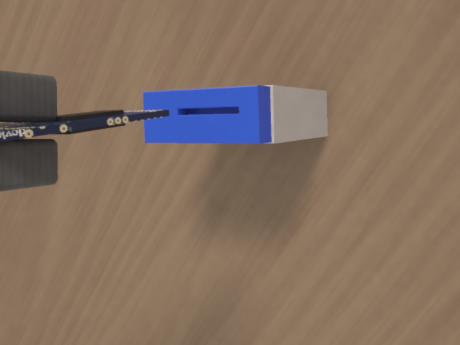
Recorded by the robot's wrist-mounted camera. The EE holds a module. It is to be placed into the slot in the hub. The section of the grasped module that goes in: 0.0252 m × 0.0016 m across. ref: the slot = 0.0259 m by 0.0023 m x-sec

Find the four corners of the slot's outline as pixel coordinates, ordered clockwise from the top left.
(177, 108), (238, 106), (238, 113), (177, 115)
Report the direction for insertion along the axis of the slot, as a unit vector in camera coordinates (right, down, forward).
[0.41, -0.04, 0.91]
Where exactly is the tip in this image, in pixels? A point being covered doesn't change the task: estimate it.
(132, 113)
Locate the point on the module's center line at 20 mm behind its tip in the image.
(58, 123)
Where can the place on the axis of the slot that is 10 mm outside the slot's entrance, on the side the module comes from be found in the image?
(186, 111)
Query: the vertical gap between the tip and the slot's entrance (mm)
38.1 mm
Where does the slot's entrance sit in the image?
(206, 111)
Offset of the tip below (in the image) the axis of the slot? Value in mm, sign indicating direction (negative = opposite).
0.7
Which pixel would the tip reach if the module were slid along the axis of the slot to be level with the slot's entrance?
(222, 113)
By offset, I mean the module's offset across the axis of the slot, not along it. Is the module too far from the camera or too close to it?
Too close to the camera, by 6.5 mm.
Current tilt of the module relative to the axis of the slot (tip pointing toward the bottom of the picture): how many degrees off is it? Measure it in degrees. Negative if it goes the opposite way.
-5.7
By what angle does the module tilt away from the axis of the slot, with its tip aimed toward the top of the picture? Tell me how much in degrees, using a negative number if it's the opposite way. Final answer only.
5.7
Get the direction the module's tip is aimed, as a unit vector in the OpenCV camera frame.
[0.41, -0.14, 0.90]
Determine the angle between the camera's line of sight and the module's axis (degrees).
48.0 degrees
